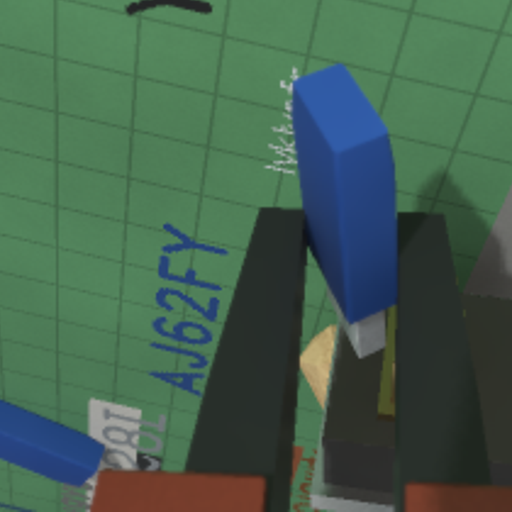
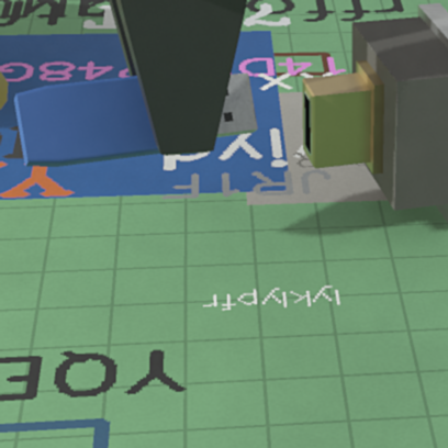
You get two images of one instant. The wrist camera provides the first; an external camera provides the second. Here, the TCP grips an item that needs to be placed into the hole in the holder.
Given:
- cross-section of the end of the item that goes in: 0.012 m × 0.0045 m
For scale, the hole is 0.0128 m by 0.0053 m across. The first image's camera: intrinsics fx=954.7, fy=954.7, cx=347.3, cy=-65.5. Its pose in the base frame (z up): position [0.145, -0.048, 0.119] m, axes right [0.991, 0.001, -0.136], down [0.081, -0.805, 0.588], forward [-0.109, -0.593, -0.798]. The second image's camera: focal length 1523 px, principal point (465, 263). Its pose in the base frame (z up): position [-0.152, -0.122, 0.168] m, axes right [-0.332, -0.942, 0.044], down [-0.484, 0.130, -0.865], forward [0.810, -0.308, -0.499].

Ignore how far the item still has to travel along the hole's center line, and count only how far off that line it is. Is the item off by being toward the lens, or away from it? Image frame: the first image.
Toward the lens, 11 mm.

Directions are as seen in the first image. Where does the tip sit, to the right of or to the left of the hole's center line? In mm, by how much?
Left, 11 mm

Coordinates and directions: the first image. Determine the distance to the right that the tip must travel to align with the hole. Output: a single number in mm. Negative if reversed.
+11

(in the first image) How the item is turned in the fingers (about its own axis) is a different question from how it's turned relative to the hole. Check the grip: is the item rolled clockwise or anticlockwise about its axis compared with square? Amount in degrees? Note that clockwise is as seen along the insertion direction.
Anticlockwise, 28 degrees

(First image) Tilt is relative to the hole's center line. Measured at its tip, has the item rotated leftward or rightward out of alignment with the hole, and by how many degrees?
Rightward, 3°

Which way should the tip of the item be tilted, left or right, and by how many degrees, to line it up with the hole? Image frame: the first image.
Left, 3 degrees

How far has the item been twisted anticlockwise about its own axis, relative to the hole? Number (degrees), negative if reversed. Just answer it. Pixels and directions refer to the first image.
+33

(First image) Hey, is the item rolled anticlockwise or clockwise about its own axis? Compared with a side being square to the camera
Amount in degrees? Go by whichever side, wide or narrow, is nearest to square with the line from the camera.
Anticlockwise, 21 degrees
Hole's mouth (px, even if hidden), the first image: (426, 317)
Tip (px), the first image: (355, 320)
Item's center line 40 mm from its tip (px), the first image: (341, 141)
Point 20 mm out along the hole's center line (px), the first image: (433, 244)
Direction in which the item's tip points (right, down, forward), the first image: [0.05, 0.81, 0.59]
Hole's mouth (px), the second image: (307, 123)
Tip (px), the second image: (251, 102)
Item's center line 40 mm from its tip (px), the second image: (54, 126)
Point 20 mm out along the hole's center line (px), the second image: (217, 133)
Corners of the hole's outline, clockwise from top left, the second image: (304, 92), (310, 101), (310, 154), (305, 144)
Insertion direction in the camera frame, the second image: [0.94, -0.13, 0.31]
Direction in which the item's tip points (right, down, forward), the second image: [0.92, -0.15, 0.35]
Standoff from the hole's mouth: 15 mm
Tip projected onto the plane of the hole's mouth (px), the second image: (319, 96)
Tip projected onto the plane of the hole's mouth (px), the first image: (355, 371)

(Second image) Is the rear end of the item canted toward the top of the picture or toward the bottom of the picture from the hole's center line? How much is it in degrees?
Down, 1 degree

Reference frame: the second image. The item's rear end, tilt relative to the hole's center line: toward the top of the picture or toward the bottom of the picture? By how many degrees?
Down, 1 degree
